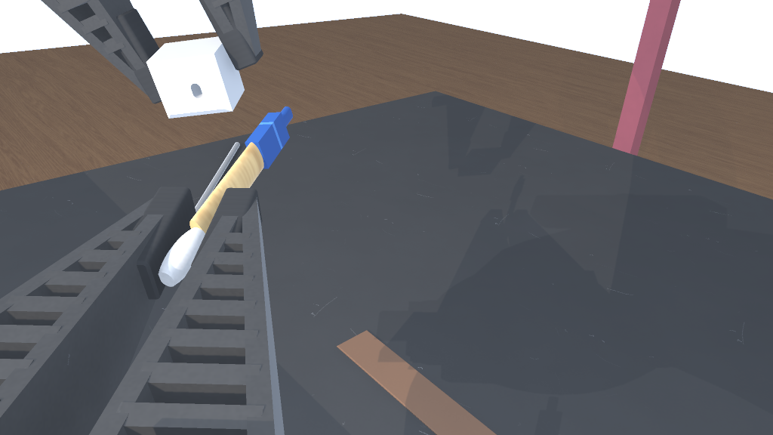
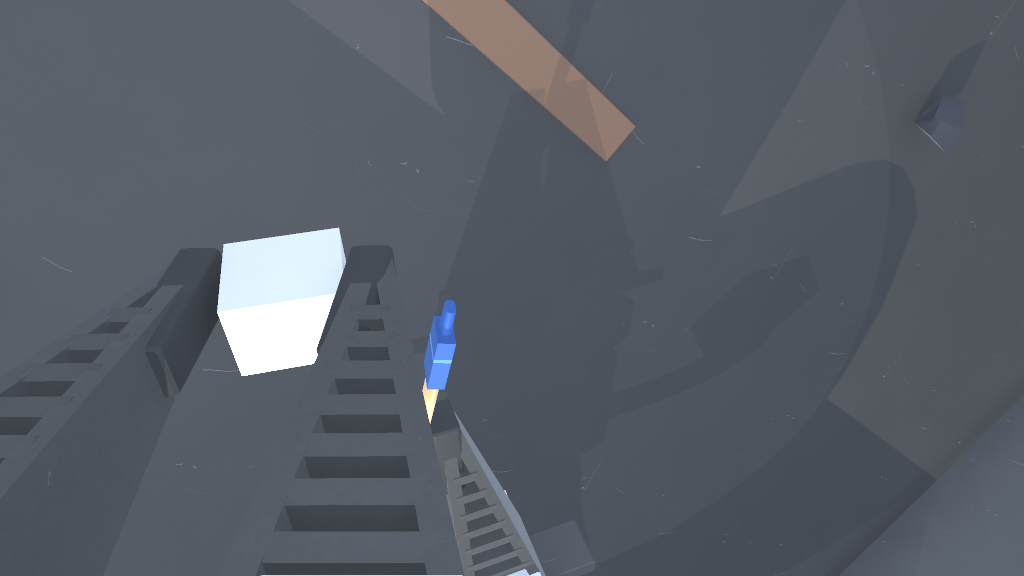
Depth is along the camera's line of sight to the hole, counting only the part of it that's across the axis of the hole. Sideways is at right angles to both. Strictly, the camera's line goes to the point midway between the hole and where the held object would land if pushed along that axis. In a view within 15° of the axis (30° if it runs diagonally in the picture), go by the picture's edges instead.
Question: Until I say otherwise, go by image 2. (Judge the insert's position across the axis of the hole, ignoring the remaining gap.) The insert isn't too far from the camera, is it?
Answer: Yes, it is.

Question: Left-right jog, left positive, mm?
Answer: 25 mm

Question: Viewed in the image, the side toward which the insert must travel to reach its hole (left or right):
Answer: Left

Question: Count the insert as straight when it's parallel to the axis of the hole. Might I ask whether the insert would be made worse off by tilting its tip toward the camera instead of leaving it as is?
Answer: Yes

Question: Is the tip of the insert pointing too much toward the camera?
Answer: Yes

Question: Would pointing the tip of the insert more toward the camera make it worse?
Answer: Yes

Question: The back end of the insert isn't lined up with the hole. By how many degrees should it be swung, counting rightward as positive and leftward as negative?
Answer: +13°

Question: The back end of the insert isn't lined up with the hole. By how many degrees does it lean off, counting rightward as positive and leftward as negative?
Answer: -13°
